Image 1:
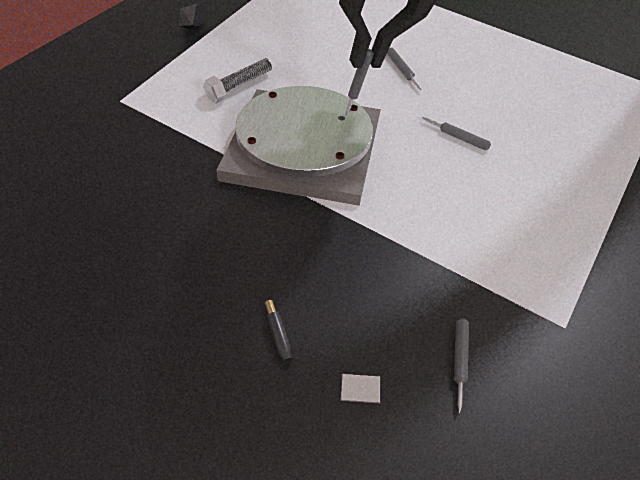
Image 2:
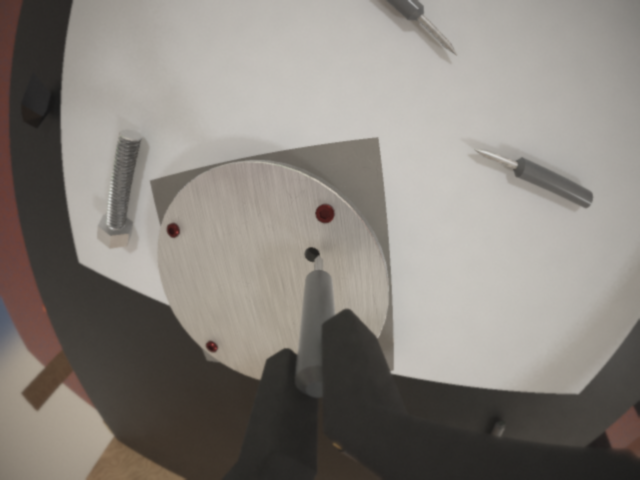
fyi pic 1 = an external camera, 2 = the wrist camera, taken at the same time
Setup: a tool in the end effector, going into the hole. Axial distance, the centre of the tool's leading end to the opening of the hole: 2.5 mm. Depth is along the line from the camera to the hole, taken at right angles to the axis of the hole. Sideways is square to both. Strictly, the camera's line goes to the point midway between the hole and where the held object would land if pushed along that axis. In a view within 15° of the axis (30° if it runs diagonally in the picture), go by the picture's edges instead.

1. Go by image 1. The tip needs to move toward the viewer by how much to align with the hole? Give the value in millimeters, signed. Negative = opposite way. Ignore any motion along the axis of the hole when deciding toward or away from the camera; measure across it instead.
-0.2

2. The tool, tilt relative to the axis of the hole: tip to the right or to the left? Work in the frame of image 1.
left

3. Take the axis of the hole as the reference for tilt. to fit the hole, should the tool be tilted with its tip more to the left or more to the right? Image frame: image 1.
right

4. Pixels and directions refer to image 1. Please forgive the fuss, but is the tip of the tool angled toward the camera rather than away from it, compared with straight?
No

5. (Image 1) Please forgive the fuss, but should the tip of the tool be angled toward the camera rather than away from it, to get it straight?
Yes
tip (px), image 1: (345, 116)
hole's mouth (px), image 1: (341, 118)
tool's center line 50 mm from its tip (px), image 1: (364, 63)
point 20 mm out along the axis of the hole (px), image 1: (343, 96)
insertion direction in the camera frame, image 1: [-0.05, 0.67, 0.74]
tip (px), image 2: (318, 256)
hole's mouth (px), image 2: (312, 254)
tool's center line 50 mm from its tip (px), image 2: (318, 347)
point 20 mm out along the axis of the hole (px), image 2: (297, 279)
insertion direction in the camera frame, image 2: [0.20, -0.33, 0.92]
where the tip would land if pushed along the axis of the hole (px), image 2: (320, 253)
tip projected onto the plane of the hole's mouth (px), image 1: (345, 118)

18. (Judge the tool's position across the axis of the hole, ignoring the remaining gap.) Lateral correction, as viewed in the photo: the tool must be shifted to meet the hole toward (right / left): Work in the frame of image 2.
Left

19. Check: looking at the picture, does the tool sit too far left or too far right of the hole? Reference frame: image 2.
Too far right

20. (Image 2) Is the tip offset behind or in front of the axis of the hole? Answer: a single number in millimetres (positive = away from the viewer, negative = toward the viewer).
-2.0

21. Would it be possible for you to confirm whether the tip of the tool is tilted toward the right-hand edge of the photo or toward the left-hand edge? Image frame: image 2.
It is tilted toward the left-hand edge.

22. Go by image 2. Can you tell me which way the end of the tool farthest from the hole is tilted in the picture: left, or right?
Right
